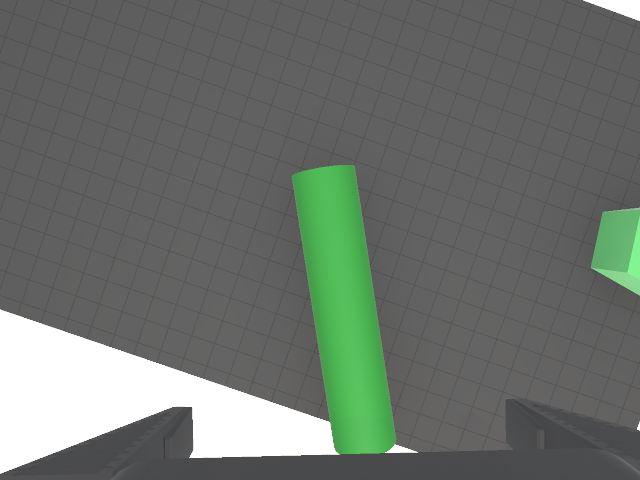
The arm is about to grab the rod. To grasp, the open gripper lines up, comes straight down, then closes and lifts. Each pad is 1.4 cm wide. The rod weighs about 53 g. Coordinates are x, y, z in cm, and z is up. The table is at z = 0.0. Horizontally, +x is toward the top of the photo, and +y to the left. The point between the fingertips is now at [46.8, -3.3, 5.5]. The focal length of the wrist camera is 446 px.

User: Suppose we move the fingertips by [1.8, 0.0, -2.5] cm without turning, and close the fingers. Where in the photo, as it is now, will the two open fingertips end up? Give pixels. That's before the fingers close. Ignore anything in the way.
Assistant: [210, 351] and [475, 345]

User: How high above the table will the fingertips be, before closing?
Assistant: 3.0 cm

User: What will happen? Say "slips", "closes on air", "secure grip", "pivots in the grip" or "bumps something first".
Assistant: closes on air

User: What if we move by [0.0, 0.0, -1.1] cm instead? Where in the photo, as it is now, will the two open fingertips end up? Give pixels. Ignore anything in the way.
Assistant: [201, 414] and [491, 407]

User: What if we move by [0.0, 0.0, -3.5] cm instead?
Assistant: [217, 387] and [467, 381]

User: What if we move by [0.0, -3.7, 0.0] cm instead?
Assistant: [310, 427] and [620, 419]

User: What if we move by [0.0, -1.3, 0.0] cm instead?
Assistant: [235, 427] and [546, 420]

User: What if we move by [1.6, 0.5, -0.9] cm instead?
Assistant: [185, 369] and [479, 363]

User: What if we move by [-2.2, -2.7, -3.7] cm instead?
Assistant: [287, 441] and [532, 435]
